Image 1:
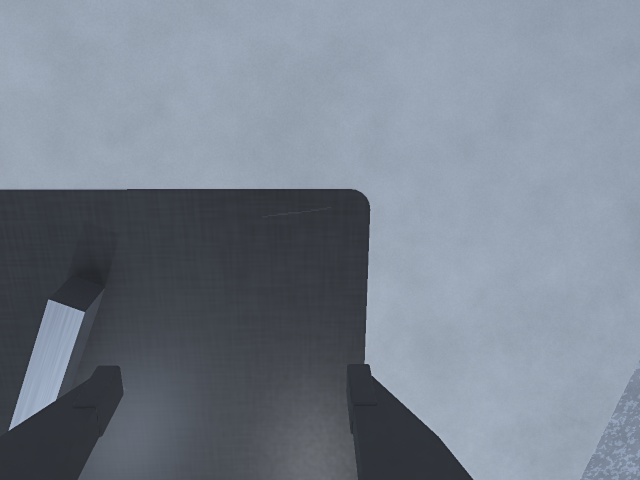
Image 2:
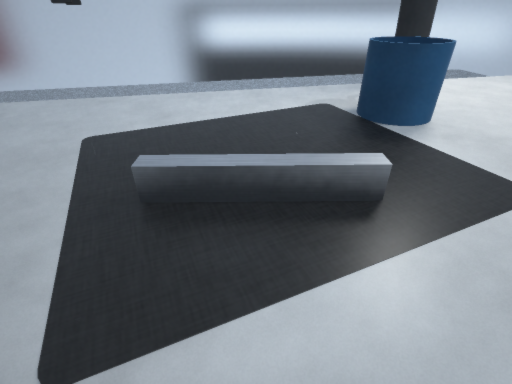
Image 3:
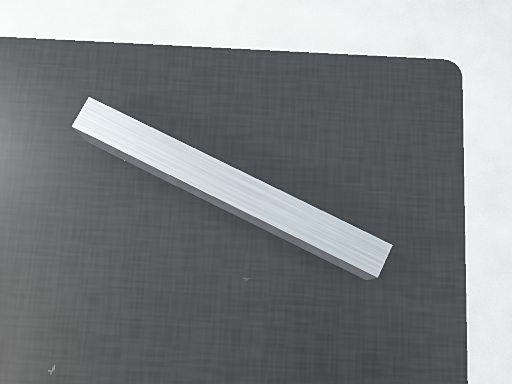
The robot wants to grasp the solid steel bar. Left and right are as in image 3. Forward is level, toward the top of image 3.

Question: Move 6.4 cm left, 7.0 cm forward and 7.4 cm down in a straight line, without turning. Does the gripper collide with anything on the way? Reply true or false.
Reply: false
